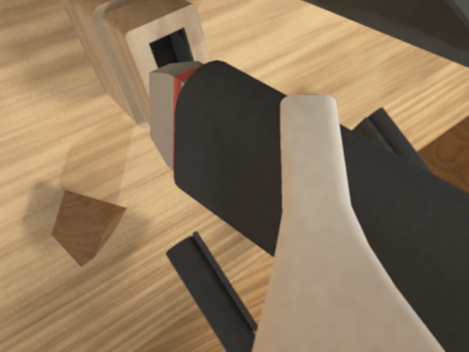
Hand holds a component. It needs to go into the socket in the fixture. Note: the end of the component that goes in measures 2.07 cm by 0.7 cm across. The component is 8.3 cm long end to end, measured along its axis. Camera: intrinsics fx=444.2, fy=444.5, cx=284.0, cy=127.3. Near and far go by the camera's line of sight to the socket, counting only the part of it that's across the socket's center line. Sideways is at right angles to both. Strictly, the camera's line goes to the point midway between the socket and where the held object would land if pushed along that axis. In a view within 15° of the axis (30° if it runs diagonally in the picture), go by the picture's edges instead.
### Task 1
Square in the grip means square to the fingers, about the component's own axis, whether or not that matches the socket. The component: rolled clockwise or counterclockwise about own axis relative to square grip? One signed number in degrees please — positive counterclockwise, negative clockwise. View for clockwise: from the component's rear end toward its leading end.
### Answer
-14

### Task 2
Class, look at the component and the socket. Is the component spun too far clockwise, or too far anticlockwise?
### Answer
clockwise

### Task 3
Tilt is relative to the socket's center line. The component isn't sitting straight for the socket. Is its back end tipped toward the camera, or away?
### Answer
Away

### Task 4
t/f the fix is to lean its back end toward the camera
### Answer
true

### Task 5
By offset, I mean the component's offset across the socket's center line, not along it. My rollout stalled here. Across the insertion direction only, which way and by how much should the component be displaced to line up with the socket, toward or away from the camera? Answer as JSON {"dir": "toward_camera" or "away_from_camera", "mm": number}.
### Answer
{"dir": "away_from_camera", "mm": 9.1}

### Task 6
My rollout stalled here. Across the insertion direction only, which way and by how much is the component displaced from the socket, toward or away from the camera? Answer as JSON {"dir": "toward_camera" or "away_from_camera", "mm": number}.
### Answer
{"dir": "toward_camera", "mm": 9.1}
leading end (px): x=159, y=101
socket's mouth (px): x=181, y=79
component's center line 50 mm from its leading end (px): x=395, y=251
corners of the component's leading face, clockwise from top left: x=148, y=72, x=170, y=63, x=169, y=127, x=150, y=137
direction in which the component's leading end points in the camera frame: [-0.80, -0.46, 0.39]
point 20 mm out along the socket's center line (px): x=231, y=117
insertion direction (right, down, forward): [-0.64, -0.45, 0.63]
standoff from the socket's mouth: 11.7 mm
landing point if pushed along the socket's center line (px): x=133, y=78
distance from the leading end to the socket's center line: 11.1 mm
